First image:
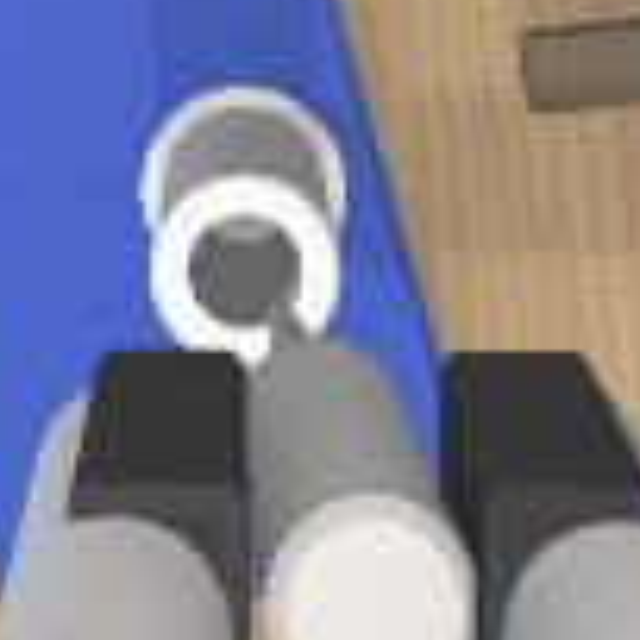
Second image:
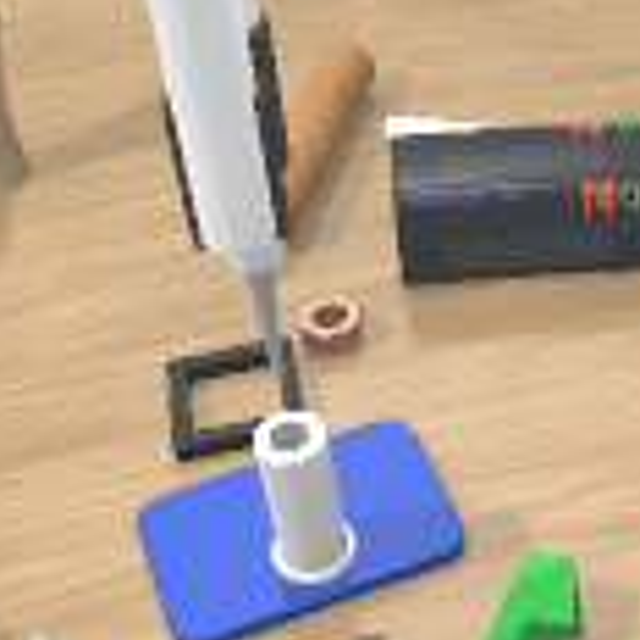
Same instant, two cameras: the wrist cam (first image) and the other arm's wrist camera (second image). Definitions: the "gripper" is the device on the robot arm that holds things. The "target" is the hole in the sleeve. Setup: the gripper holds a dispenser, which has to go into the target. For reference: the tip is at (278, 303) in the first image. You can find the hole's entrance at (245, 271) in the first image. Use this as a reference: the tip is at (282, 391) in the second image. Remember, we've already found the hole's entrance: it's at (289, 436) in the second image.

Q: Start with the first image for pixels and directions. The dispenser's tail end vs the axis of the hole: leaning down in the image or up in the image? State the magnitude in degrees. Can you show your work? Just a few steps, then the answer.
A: Tip at (278, 303)
50 mm back along its center line: (330, 471)
If it were straight, that would be at (292, 483)
The difference has a component of 12.8 px up in the image
At about 16.37 px/mm, that's 12.8 / 16.37 = 0.8 mm
Its tail end leans asin(0.8 / 50) = 1° that way, so its tip points down in the image
So: 1° up
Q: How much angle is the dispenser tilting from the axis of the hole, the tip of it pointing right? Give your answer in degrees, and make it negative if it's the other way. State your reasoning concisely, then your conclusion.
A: Tip at (278, 303)
50 mm back along its center line: (330, 471)
If it were straight, that would be at (292, 483)
The difference has a component of 38.6 px right
At about 16.01 px/mm, that's 38.6 / 16.01 = 2.4 mm
Its tail end leans asin(2.4 / 50) = 3° that way, so its tip points left
So: -3
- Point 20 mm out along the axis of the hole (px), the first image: (246, 325)
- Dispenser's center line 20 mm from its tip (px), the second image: (269, 322)
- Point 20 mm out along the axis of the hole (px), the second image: (275, 369)
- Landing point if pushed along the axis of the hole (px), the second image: (293, 444)
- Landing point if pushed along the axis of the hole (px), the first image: (275, 261)
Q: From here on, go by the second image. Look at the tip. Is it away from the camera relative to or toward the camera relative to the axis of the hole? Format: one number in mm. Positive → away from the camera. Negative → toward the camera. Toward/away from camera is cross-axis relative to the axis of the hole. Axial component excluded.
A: -2.7
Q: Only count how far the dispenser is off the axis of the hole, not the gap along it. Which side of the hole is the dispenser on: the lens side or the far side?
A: the lens side
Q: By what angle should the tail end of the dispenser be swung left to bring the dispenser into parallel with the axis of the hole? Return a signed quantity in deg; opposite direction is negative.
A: +1
